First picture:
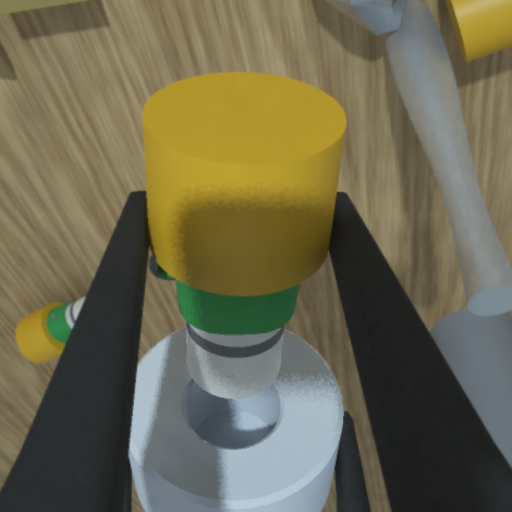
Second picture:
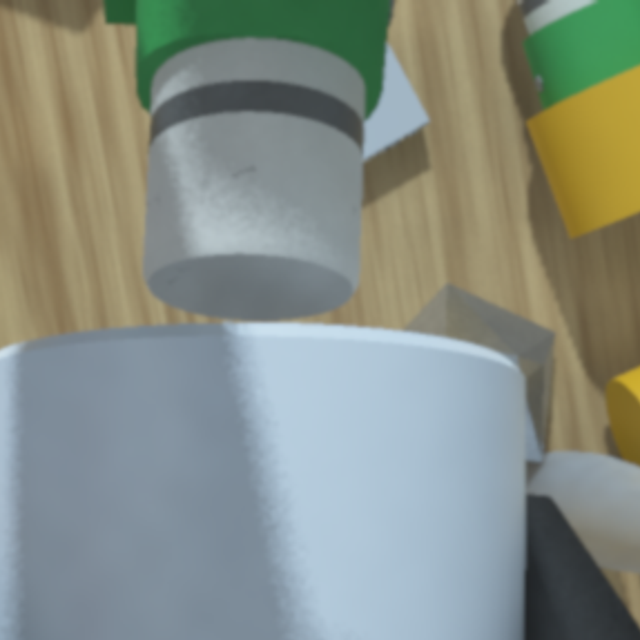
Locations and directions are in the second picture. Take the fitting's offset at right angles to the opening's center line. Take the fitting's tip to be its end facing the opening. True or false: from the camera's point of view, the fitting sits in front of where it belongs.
False
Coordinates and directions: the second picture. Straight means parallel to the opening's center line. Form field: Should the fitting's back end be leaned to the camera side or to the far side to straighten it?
The back end should be leaned 6.3° to the camera side.
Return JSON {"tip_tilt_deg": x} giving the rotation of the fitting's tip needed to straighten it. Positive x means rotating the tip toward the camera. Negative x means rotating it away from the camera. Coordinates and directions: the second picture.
{"tip_tilt_deg": -6.3}
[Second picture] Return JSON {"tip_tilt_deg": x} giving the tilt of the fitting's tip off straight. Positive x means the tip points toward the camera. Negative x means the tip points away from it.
{"tip_tilt_deg": 6.3}
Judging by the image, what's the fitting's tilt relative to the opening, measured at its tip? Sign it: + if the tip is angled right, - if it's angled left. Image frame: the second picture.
-1.7°
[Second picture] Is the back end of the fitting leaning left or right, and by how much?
Right, 1.7°
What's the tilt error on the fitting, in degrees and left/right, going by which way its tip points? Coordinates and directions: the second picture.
1.7° left
